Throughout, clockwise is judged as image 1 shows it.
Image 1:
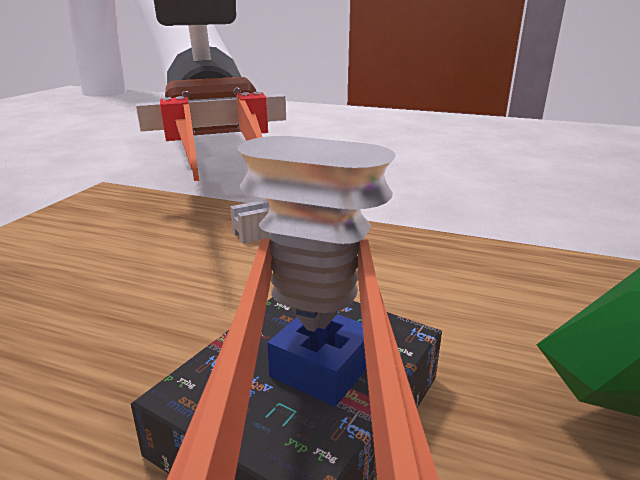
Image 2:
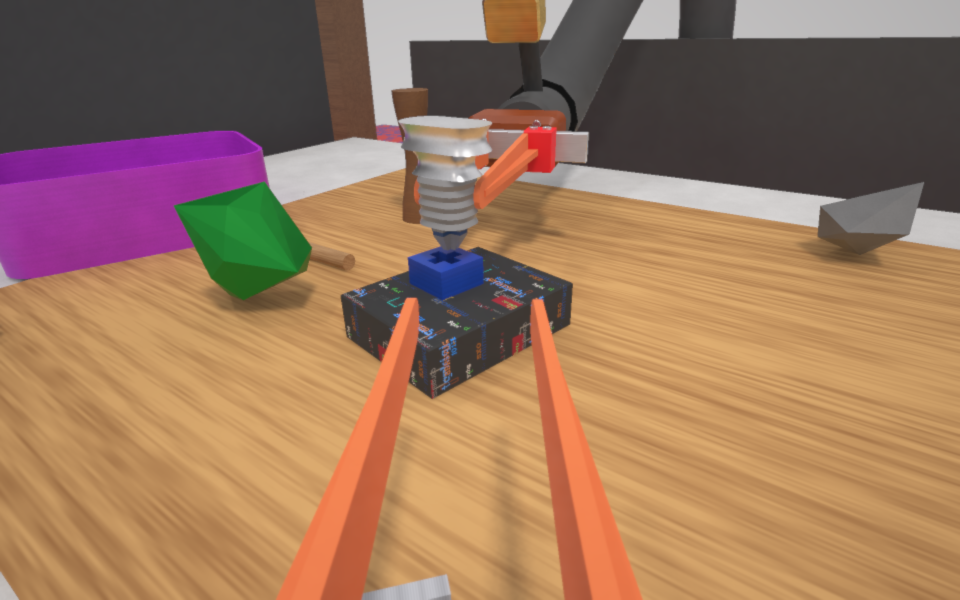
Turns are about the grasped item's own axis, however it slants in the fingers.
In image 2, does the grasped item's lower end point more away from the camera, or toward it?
away
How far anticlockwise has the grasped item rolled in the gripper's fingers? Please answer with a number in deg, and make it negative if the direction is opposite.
-19
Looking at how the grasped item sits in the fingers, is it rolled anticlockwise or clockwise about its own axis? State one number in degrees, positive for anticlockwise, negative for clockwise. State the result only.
-19
